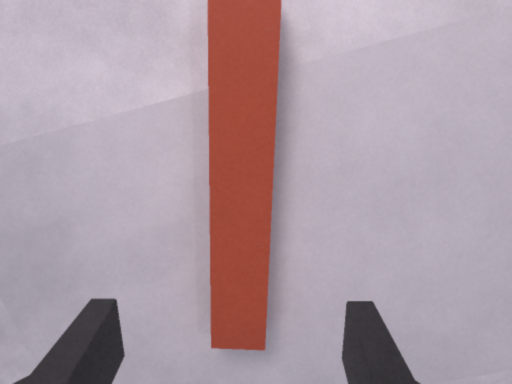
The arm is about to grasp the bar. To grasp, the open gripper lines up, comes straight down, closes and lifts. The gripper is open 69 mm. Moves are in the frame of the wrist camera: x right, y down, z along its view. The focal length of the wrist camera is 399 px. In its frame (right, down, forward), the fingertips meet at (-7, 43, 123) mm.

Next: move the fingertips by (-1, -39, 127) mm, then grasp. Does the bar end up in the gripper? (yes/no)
yes

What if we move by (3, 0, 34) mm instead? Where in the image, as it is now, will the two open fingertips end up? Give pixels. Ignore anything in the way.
(157, 299) and (332, 301)

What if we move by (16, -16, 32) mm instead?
(190, 261) and (368, 262)
